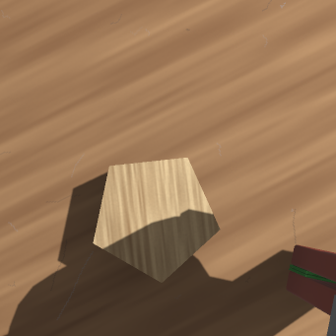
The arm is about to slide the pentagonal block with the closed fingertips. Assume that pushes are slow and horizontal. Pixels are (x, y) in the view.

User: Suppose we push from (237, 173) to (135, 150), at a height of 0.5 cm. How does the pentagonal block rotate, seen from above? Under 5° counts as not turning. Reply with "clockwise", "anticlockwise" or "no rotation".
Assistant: anticlockwise

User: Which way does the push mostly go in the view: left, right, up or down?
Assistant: left
